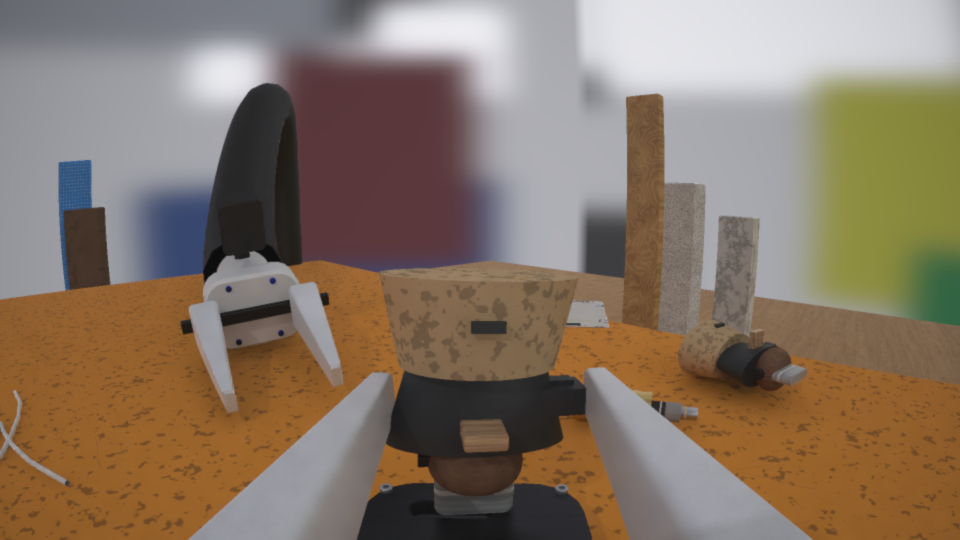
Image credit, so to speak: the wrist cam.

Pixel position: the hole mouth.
[451, 509]
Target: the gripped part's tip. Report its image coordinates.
[473, 509]
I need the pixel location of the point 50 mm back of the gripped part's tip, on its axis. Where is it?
[477, 359]
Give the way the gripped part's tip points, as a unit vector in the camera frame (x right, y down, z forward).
[-0.03, 1.00, 0.08]
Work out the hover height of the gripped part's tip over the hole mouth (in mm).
1 mm
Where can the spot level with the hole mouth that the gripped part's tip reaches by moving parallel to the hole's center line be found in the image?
[473, 510]
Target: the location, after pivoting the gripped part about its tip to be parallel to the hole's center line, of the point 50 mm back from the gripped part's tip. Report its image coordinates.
[471, 363]
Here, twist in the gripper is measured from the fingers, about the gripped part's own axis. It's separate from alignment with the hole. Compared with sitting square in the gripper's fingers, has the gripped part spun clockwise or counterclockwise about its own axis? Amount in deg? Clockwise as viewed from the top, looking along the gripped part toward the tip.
counterclockwise, 8.2 degrees
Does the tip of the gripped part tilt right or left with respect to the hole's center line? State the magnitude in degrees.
left, 2.0 degrees
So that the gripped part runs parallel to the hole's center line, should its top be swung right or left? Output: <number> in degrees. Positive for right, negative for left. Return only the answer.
-2.0
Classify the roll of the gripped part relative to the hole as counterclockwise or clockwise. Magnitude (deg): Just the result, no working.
counterclockwise, 8.1 degrees
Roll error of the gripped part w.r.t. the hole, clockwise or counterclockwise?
counterclockwise
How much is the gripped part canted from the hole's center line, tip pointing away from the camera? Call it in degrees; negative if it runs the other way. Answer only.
-3.8
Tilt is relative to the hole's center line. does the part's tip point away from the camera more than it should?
no
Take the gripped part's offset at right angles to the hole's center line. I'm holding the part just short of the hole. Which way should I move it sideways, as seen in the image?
Left.
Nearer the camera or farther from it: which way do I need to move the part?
Farther from it.
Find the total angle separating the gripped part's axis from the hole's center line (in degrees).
4.3 degrees
